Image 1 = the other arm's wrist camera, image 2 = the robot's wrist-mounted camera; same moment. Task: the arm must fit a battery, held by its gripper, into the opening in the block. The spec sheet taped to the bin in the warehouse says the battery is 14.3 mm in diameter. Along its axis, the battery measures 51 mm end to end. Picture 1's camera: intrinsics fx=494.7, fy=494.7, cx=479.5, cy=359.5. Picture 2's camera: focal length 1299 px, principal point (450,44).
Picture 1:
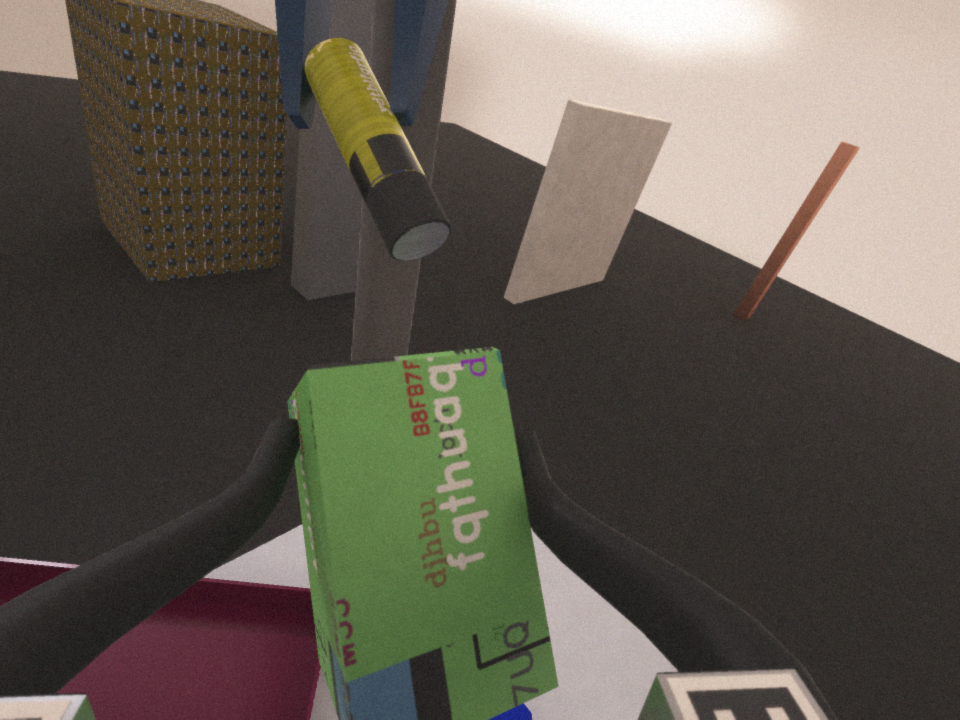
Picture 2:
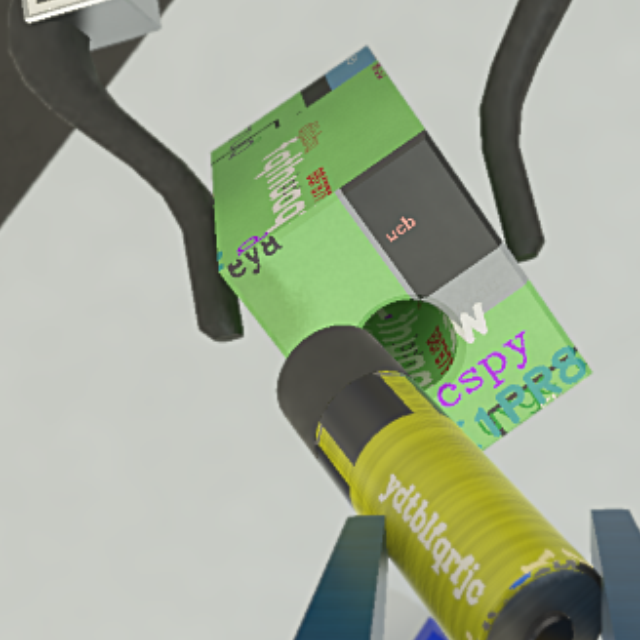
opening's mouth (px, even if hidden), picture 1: (389,375)
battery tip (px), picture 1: (421,242)
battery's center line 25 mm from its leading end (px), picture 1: (375,149)
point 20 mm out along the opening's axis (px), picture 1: (376,289)
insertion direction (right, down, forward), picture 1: [0.17, 0.98, -0.12]
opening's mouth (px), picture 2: (408,350)
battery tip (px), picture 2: (329,376)
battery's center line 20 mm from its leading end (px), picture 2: (400,461)
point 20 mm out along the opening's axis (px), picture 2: (433,415)
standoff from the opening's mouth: 25.2 mm
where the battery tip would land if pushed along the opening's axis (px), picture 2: (310,298)
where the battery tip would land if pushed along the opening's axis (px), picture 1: (440,359)
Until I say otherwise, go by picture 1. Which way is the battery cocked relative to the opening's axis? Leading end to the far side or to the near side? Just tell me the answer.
near side
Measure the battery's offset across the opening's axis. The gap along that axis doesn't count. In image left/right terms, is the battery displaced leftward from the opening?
No
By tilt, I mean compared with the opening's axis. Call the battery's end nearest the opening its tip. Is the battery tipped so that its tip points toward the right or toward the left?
Its tip points toward the right.
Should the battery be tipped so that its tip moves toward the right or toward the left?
Its tip should move toward the left.
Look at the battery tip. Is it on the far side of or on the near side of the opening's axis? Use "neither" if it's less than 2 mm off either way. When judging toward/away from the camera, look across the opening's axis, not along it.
near side
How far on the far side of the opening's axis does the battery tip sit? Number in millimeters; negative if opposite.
-12.5
